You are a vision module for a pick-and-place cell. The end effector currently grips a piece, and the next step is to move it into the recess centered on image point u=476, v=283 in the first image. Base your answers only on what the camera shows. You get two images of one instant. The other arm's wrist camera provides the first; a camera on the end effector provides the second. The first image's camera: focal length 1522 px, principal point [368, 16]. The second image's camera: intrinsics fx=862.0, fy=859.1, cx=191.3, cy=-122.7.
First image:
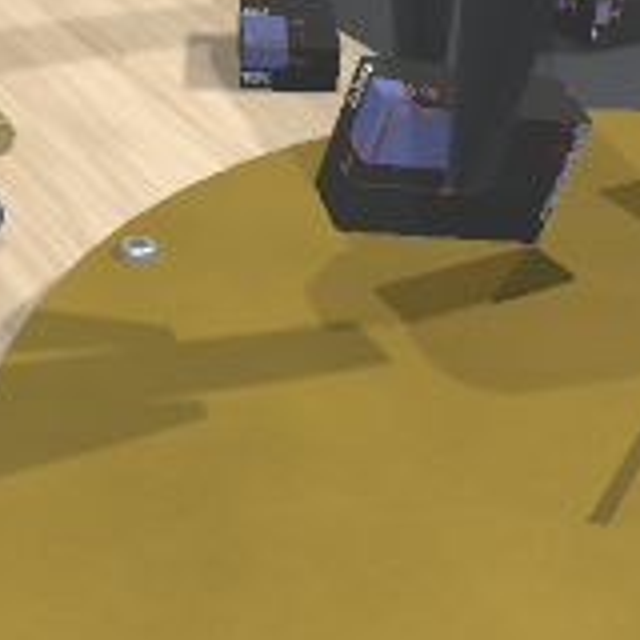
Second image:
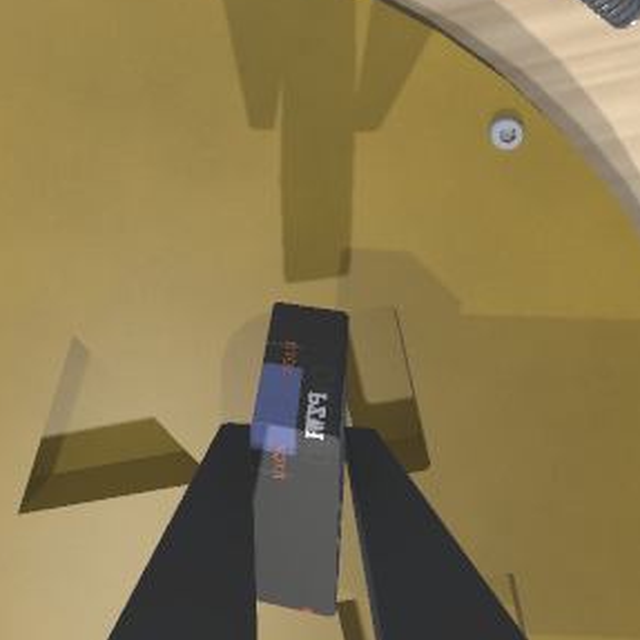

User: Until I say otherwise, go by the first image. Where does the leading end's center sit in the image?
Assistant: [426, 212]
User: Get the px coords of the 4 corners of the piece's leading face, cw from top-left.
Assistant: [311, 179], [509, 194], [539, 244], [335, 231]
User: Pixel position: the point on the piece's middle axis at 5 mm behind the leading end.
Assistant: [437, 186]
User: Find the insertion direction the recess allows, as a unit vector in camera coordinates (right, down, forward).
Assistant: [-0.08, 0.93, 0.36]
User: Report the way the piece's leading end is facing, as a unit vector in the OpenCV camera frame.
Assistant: [-0.31, 0.85, 0.43]
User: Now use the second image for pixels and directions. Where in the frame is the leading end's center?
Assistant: [309, 390]
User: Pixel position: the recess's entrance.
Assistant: [380, 393]
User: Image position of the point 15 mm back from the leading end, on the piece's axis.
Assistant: [300, 471]
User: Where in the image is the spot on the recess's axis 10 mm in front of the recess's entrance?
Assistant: [389, 430]
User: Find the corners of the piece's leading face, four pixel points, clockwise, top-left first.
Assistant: [272, 300], [349, 311], [344, 475], [272, 462]
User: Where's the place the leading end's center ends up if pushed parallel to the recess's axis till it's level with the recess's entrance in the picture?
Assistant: [298, 304]
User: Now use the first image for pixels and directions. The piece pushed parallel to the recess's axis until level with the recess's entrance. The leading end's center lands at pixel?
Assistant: [412, 349]
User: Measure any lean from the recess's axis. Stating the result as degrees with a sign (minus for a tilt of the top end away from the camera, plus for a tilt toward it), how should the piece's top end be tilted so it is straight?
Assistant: -4.6°
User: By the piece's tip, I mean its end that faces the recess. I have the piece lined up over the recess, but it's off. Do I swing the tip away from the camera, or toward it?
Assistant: Toward the camera.
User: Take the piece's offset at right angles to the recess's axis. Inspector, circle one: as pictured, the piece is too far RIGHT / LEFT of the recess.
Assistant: Left
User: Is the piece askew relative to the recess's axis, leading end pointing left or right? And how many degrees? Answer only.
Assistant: 14.2 degrees left
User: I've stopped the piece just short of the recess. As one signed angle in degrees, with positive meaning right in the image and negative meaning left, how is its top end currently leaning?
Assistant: 14.2°
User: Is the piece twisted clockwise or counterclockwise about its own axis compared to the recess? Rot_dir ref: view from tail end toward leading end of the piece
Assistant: clockwise
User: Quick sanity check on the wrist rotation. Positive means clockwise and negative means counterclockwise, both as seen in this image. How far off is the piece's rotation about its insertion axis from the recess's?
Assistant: 13.0°
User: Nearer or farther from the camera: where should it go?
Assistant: farther
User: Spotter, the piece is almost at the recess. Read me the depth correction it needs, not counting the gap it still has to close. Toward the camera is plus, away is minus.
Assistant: -22.8 mm
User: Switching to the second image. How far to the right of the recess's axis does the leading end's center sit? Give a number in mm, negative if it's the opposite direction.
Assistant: -12.6
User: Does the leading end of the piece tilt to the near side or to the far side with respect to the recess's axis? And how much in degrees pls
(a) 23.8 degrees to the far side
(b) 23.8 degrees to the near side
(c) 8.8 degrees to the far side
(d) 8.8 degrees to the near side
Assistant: d
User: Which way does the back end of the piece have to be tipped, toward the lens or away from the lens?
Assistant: Toward the lens
